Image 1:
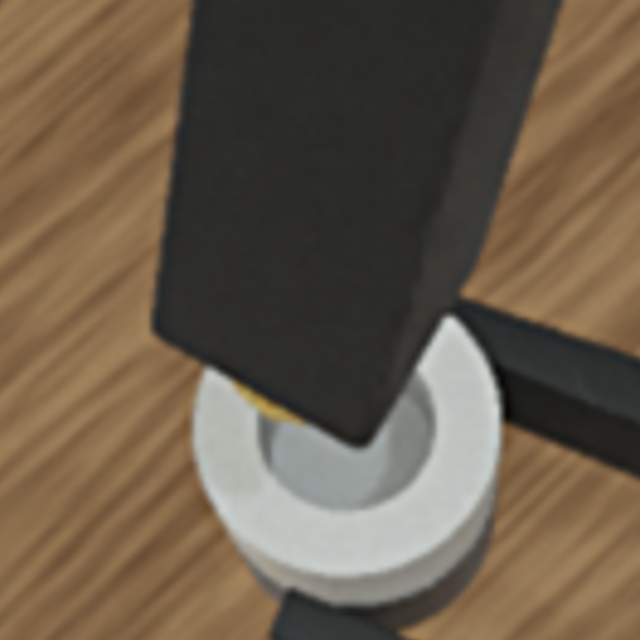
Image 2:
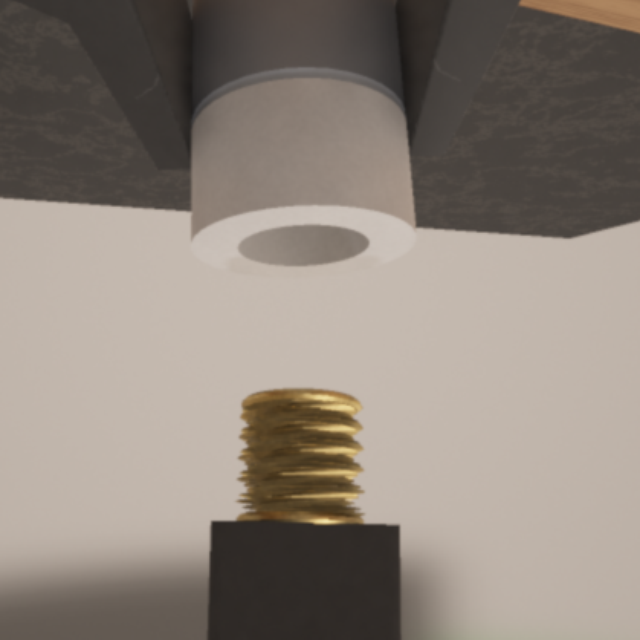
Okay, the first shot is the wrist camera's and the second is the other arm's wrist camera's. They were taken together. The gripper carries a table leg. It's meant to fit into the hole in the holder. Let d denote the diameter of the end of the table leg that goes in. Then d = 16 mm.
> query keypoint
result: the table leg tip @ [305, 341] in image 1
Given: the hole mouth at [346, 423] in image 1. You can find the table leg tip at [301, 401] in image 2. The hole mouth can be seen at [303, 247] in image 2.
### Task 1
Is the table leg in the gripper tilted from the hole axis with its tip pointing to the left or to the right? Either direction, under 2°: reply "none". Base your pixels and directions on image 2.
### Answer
right

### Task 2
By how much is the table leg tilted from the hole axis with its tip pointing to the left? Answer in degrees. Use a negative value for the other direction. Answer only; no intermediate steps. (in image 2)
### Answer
-3

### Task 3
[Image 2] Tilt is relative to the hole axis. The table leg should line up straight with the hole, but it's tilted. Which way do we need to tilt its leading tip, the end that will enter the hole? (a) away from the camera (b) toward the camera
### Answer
b

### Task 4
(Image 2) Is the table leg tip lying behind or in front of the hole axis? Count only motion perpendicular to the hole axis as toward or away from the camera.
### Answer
behind

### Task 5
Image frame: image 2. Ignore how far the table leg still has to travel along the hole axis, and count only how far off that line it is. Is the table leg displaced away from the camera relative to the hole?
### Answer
Yes
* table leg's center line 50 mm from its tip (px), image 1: [354, 126]
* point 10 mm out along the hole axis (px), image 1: [340, 396]
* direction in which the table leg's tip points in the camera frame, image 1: [-0.10, 0.32, 0.94]
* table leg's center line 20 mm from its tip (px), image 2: [299, 572]
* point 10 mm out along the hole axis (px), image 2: [306, 321]
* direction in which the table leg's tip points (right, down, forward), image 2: [0.02, -0.92, 0.40]
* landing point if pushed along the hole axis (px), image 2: [295, 255]
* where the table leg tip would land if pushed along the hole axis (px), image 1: [320, 400]

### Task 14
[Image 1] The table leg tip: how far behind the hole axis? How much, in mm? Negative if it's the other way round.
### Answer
3
